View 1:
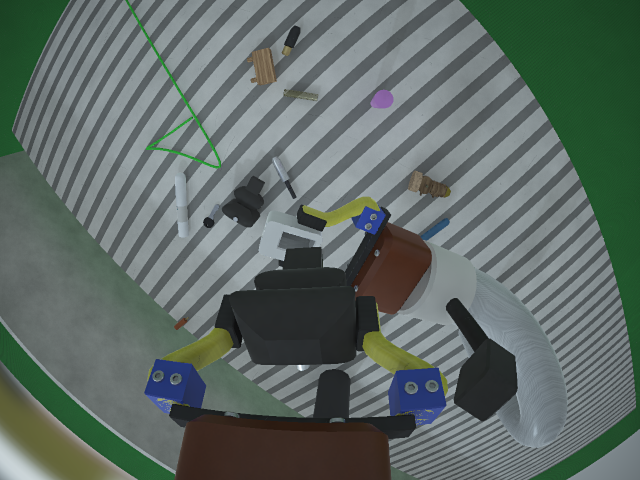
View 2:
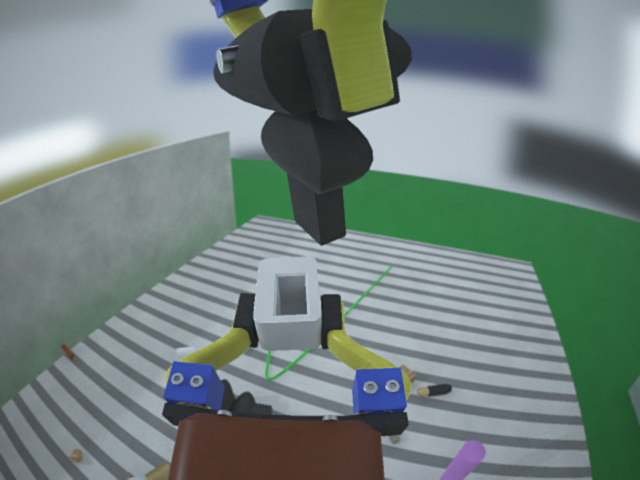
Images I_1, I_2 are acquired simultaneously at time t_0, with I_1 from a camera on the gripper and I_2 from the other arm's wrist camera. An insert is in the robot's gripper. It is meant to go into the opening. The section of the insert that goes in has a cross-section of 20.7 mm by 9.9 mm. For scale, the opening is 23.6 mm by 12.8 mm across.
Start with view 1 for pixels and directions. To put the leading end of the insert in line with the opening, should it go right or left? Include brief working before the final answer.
Tip at (304,254), opening at (296,244)
Gap along the axis ≈ 32.9 mm
Pushed straight in, it lands at (303,230)
Its miss has a component of 7.6 px right
Scale that way ≈ 1.45 px/mm
Offset = 7.6 / 1.45 = 5.2 mm
So: Left
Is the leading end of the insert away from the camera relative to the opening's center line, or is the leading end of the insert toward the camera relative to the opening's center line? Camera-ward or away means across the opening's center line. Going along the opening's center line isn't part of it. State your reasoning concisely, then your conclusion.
View 1: tip at (304,254), opening at (296,244)
View 2: tip at (319,229), opening at (291,292)
Let g be the gap along the axis, d the offset away from view 1's camera, and s the offset to the right in view 1
s ≈ 5.2 mm
In view 1 it looks 5.7 mm out along the axis: 0.47 g + 0.88 d - 0.02 s = 5.7
In view 2 it looks 21.7 mm out along the axis: 0.7 g - 0.19 d - 0.68 s = 21.7
Solving: g = 33.1 mm, d = -11.1 mm
So: Toward
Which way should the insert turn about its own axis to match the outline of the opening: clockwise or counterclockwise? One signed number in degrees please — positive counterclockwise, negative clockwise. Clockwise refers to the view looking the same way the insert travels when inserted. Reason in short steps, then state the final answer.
Across its tip, its midline runs from (288,255) to (321,253)
Matched to the opening, that would run from (289,249) to (320,259)
So it's rolled about 25° counterclockwise
So: -25
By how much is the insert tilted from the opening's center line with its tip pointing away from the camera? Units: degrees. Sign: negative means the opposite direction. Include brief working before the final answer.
If it were straight, the insert would be seen about 30° from end-on
It's seen about 35° from end-on
Its back end leans 35 - 30 = 5° away from the camera, so its tip points toward the camera
So: -5
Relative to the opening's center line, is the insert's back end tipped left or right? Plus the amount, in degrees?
Left, 5 deg
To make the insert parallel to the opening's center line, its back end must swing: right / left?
Right
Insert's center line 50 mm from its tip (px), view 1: (298,314)
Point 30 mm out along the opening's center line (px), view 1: (296,267)
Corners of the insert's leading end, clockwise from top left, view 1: (287,248), (320,246), (322,259), (289,261)
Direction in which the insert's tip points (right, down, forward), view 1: [0.02, -0.53, 0.85]
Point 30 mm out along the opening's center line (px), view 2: (286,235)
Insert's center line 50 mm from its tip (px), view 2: (301,88)
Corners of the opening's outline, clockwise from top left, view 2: (277,275), (305,273), (307,312), (275,314)
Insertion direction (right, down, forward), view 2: [0.00, 0.81, 0.59]
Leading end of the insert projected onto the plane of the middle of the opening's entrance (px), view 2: (319,293)
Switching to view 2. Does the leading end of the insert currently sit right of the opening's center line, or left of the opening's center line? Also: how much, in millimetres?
Right, 12.2 mm
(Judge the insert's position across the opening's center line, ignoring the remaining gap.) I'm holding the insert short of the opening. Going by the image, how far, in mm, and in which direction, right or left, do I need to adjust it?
12.2 mm, left
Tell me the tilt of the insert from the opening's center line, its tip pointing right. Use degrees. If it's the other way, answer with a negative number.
6
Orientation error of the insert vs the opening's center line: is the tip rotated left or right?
Right
